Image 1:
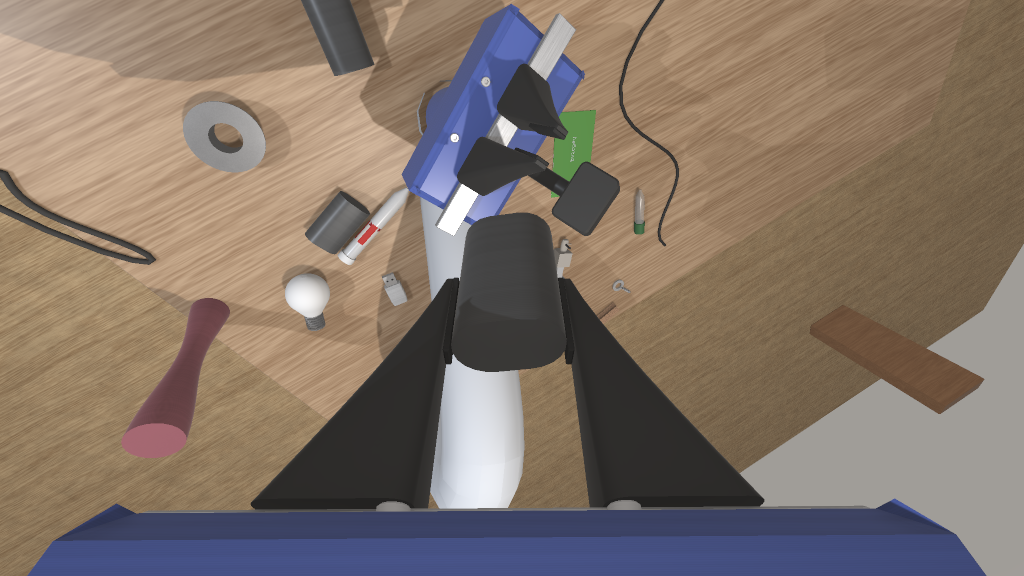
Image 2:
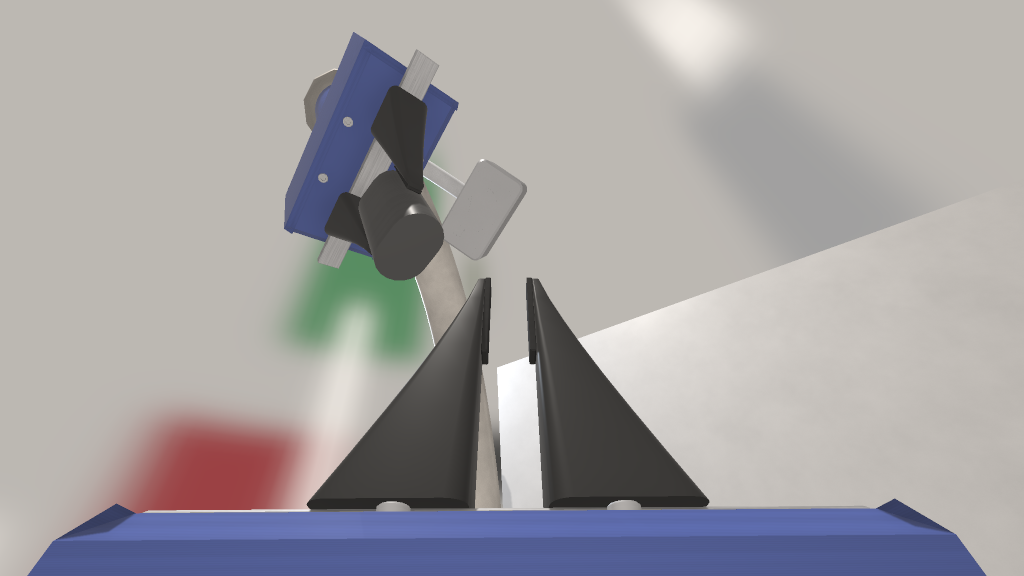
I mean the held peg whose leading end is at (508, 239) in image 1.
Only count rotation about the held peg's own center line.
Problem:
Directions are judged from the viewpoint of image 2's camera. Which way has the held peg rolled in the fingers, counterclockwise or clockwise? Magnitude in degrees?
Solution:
clockwise, 9°
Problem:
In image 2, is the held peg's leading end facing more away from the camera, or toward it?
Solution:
toward
